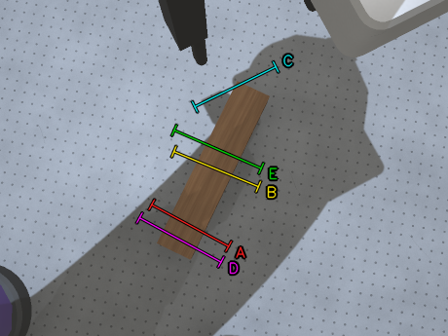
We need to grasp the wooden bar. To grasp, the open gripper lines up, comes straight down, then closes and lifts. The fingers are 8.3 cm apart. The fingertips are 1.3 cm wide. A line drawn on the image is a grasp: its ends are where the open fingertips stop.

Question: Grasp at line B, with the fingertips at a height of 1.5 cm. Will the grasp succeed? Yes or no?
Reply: Yes
